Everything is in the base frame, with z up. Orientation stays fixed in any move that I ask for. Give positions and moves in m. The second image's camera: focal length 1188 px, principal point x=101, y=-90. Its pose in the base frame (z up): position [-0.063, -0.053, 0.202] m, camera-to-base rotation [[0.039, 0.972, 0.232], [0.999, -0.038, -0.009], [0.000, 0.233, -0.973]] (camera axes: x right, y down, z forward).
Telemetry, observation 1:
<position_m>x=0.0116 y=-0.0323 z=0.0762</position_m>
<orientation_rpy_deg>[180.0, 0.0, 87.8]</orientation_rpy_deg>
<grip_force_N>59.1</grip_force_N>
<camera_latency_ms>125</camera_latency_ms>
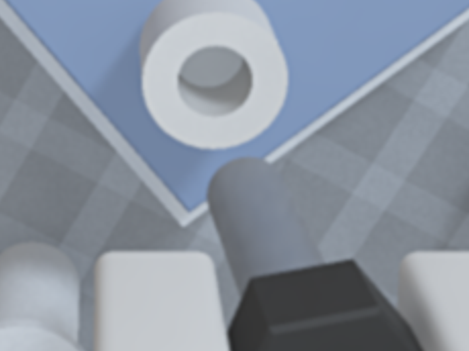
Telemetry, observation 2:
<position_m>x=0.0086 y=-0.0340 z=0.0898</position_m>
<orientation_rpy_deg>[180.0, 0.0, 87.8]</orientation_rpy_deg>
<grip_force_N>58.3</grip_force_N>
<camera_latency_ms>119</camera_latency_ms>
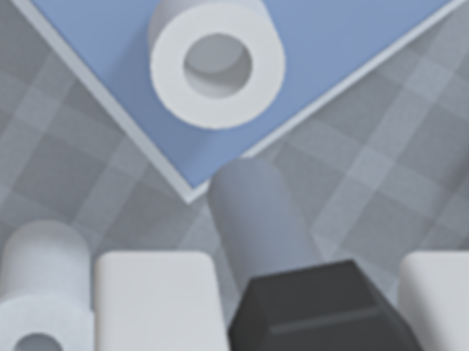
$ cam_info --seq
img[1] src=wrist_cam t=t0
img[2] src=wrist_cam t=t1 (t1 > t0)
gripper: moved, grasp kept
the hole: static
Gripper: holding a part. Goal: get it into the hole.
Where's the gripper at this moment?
x=0.0086 y=-0.0340 z=0.0898
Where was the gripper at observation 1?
x=0.0116 y=-0.0323 z=0.0762
